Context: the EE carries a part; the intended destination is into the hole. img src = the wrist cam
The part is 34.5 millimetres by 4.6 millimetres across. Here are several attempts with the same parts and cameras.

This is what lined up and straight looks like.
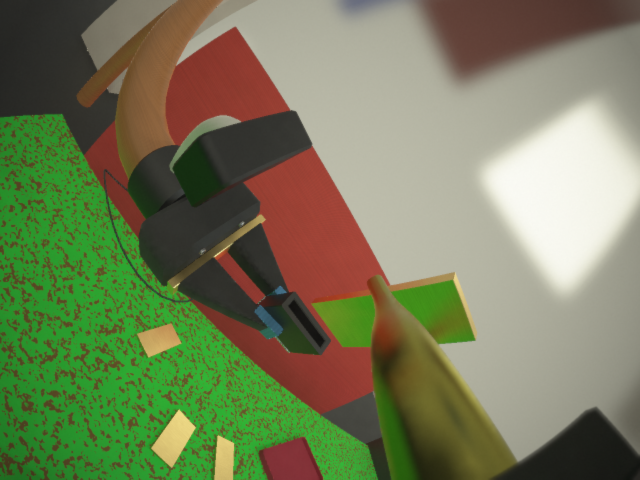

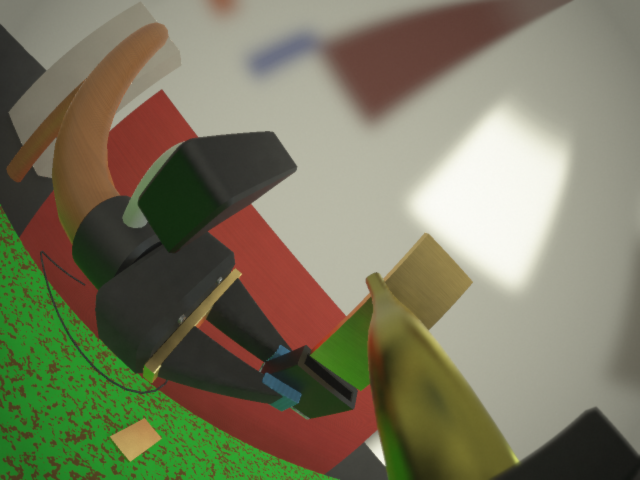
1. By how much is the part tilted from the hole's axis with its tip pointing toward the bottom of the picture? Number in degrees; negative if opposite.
20
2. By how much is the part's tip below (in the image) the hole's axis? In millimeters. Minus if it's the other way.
-2.6
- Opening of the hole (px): x=330, y=379

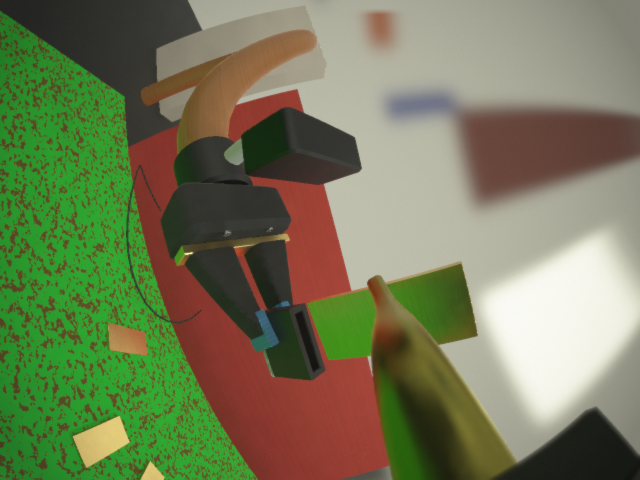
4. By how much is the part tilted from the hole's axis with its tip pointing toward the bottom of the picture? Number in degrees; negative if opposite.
3
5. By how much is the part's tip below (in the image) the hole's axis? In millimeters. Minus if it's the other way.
-5.9
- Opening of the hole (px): x=308, y=342

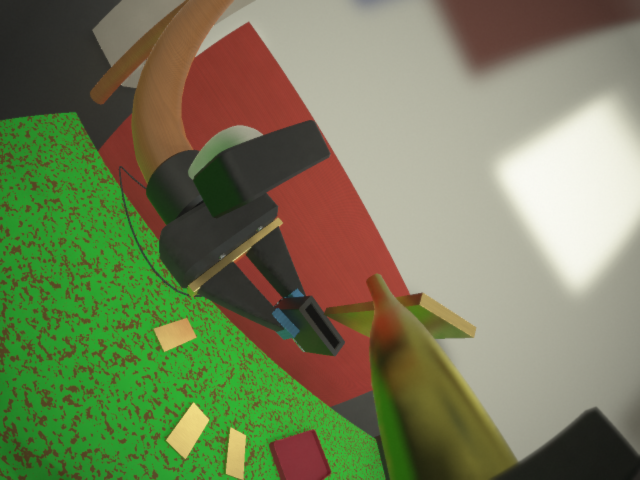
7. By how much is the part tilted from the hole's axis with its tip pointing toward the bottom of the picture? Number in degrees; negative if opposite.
0
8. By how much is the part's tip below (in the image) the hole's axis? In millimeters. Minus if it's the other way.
-2.6
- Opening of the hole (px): x=323, y=327

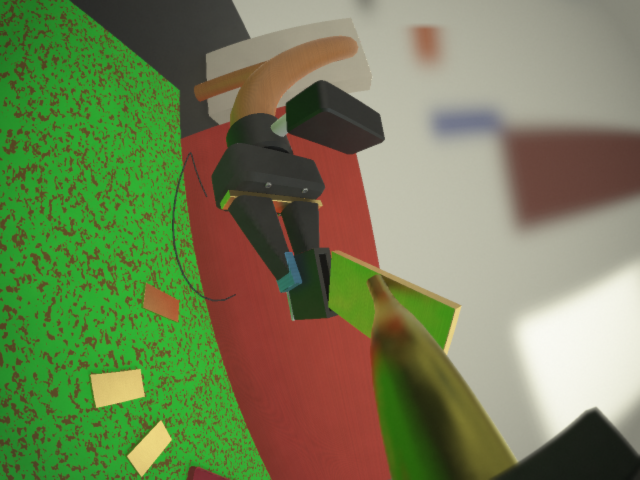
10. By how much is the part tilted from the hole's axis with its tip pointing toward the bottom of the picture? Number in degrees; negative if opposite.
-27
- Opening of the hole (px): x=328, y=281

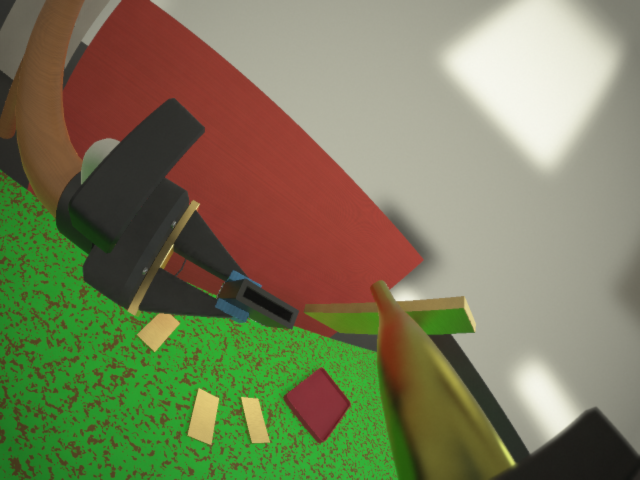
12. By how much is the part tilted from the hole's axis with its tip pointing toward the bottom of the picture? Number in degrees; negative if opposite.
-1
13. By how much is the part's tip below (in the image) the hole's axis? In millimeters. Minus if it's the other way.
8.0
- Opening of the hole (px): x=269, y=305

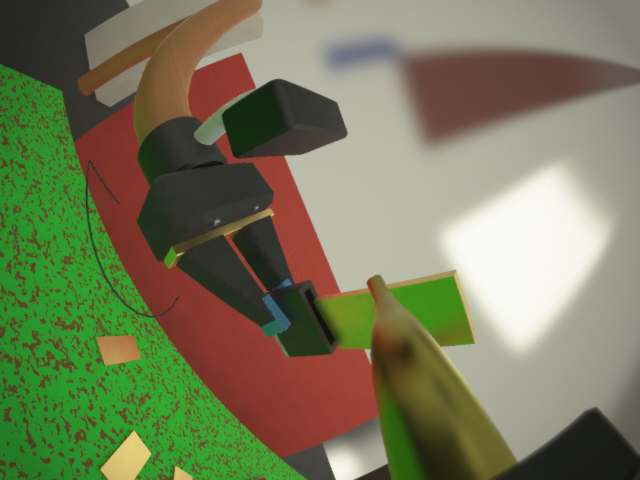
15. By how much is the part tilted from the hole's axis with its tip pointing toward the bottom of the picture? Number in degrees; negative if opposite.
-4
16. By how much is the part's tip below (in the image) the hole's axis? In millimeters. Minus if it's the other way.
4.0
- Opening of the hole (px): x=321, y=317
